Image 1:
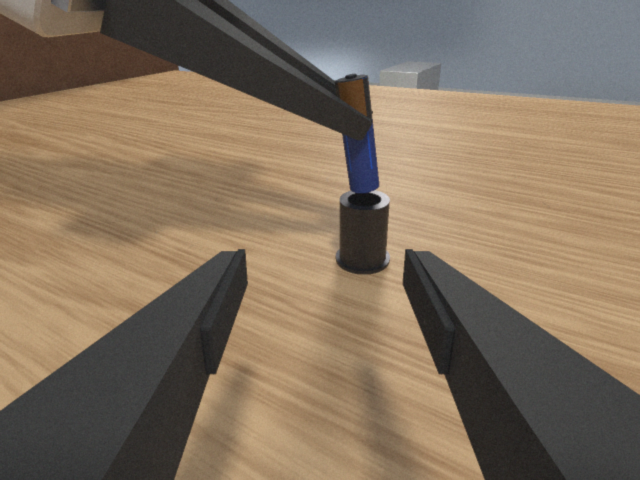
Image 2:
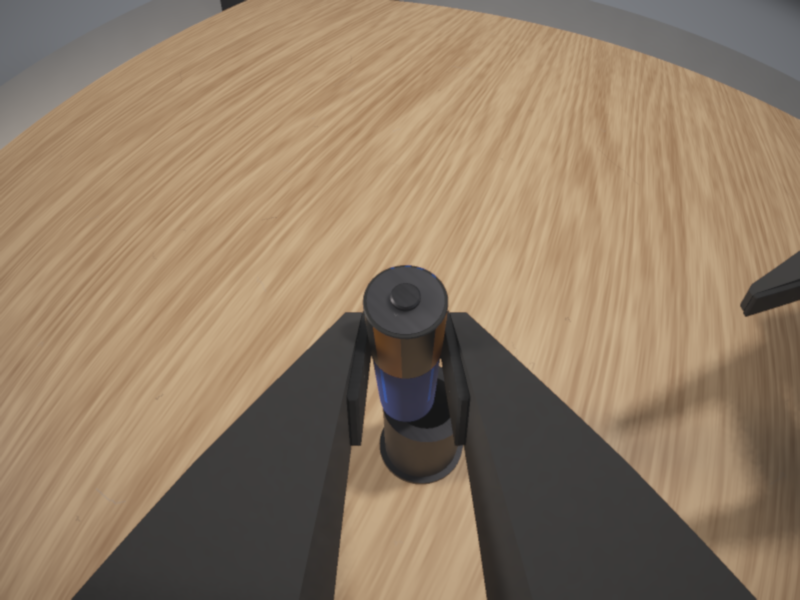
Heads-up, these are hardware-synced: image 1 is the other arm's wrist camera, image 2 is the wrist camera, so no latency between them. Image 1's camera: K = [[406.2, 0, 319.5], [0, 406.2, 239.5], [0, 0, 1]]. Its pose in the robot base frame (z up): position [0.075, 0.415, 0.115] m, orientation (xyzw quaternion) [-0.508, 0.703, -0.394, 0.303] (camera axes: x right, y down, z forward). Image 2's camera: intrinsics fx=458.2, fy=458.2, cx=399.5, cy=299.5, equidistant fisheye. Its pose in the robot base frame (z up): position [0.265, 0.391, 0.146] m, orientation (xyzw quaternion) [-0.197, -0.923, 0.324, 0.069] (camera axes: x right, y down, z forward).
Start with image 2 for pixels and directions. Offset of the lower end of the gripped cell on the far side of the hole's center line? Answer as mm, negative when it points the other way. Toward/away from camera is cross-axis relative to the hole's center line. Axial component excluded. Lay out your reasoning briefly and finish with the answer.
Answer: Image 2: tip at (406, 395), hole at (426, 401)
Image 1: tip at (364, 187), hole at (364, 199)
Let g be the gap along the axis, d the offset away from image 2's camera, and s the offset to the right in image 2
s ≈ -5.2 mm
In image 2 it looks 0.9 mm out along the axis: 0.44 g + 0.9 d + 0.04 s = 0.9
In image 1 it looks 5.4 mm out along the axis: 0.91 g - 0.04 d - 0.42 s = 5.4
Solving: g = 3.5 mm, d = -0.5 mm
=> -0.5
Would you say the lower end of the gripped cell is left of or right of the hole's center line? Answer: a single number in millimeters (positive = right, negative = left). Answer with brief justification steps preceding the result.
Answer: Tip at (406, 395), hole at (426, 401)
Gap along the axis ≈ 3.5 mm
Pushed straight in, it lands at (406, 401)
Its miss has a component of 19.2 px left
Scale that way ≈ 3.71 px/mm
Offset = 19.2 / 3.71 = 5.2 mm
=> -5.2
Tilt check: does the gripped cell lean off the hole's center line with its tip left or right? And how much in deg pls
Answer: 0°
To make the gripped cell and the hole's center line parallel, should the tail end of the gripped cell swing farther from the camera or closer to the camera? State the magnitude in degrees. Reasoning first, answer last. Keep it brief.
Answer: Tip at (406, 395)
50 mm back along its center line: (405, 299)
If it were straight, that would be at (410, 265)
The difference has a component of 32.3 px closer to the camera
At about 4.46 px/mm, that's 32.3 / 4.46 = 7.2 mm
Its tail end leans asin(7.2 / 50) = 8° that way, so its tip points farther from the camera
=> 8° farther
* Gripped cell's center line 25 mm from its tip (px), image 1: (358, 136)
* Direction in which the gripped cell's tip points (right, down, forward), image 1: [0.17, 0.87, 0.47]
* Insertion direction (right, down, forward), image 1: [0.03, 0.86, 0.51]
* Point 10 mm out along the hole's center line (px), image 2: (427, 384)
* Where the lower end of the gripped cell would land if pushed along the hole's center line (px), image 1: (364, 194)
